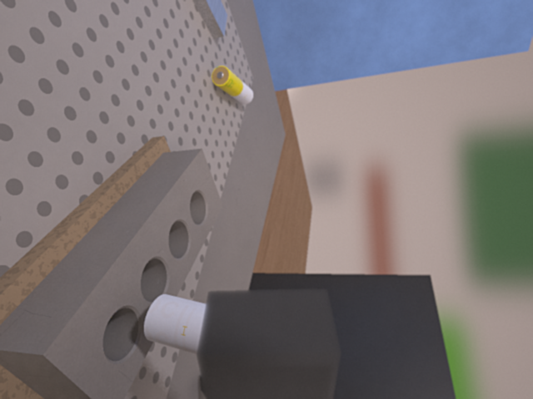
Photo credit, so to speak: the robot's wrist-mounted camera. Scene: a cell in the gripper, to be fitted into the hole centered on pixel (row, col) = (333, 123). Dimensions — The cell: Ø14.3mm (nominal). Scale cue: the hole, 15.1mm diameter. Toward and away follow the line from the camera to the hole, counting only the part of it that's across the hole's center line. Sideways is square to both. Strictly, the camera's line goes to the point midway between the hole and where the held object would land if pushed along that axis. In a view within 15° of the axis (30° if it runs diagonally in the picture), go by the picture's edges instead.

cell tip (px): (157, 316)
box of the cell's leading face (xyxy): [142, 294, 171, 340]
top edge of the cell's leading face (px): (165, 294)
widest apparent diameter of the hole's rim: 55 px
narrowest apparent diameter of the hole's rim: 33 px
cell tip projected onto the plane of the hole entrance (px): (138, 315)
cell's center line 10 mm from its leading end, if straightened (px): (185, 318)
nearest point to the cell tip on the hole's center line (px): (143, 335)

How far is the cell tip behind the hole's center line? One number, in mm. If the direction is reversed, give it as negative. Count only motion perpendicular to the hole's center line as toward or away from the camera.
5.3

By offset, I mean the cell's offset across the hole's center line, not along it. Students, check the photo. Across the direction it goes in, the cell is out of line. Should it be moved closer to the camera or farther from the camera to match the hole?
Closer

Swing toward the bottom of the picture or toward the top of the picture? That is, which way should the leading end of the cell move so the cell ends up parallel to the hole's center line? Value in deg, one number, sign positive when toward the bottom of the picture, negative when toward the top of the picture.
9

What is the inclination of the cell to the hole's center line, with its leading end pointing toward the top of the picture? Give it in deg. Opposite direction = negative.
9
